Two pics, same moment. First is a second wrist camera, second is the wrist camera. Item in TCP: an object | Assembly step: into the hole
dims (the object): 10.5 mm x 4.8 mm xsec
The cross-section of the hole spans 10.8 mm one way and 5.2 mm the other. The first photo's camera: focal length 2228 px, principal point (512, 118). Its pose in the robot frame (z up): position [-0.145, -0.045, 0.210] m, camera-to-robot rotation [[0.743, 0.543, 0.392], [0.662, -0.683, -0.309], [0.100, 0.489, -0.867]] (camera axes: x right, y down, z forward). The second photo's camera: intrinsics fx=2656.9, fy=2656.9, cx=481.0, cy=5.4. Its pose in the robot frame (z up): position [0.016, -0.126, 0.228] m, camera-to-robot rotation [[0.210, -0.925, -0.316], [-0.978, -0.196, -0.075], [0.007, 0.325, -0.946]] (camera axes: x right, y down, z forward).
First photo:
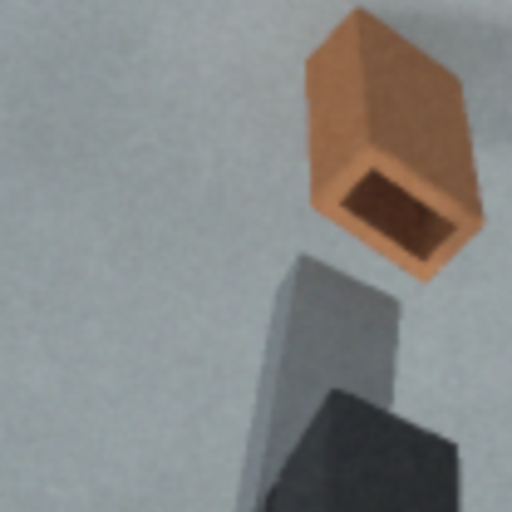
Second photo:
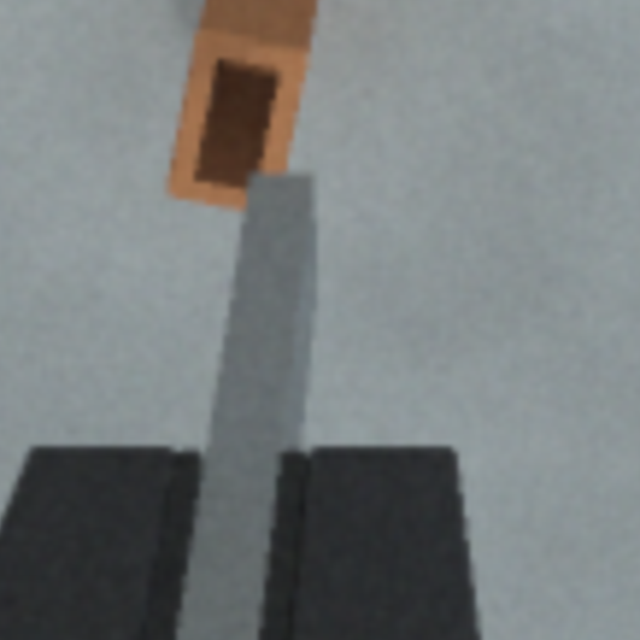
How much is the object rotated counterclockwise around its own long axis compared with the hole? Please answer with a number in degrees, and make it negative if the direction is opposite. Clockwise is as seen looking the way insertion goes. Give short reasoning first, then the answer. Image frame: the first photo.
Across its tip, its midline runs from (294, 271) to (383, 313)
Matched to the hole, that would run from (300, 263) to (377, 321)
So it's rolled about 12° counterclockwise
Answer: 12
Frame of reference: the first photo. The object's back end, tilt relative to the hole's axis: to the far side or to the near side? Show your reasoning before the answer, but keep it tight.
If it were straight, the object would be seen about 34° from end-on
It's seen about 31° from end-on
Its back end leans 34 - 31 = 3° to the near side, so its tip points to the far side
Answer: Near side
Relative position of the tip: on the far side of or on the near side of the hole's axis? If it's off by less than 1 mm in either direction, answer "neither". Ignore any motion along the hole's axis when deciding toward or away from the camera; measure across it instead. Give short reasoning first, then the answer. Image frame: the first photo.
The first photo: tip at (339, 292), hole at (398, 215)
The second photo: tip at (285, 227), hole at (236, 125)
Let g be the gap along the axis, d the offset away from the first photo's camera, and s the offset to the right in the first photo
s ≈ -6.1 mm
In the first photo it looks 6.4 mm out along the axis: 0.53 g + 0.85 d + 0.02 s = 6.4
In the second photo it looks 6.9 mm out along the axis: 0.38 g - 0.65 d - 0.66 s = 6.9
Solving: g = 10.0 mm, d = 1.4 mm
Answer: Far side
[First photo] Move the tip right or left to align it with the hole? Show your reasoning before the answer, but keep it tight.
Tip at (339, 292), hole at (398, 215)
Gap along the axis ≈ 10.1 mm
Pushed straight in, it lands at (335, 233)
Its miss has a component of 64.1 px left
Scale that way ≈ 10.47 px/mm
Offset = 64.1 / 10.47 = 6.1 mm
Answer: Right
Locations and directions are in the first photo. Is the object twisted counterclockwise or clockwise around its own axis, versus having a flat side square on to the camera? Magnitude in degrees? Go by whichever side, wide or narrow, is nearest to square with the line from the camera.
Clockwise, 21°
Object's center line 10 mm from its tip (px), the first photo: (331, 350)
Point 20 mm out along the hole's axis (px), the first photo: (411, 335)
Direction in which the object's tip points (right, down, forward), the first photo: [0.00, -0.43, 0.90]
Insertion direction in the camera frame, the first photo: [-0.10, -0.49, 0.87]
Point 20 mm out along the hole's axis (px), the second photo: (214, 225)
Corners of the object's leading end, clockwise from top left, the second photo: (260, 175), (306, 175), (309, 278), (264, 278)
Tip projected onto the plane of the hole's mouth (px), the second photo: (292, 176)
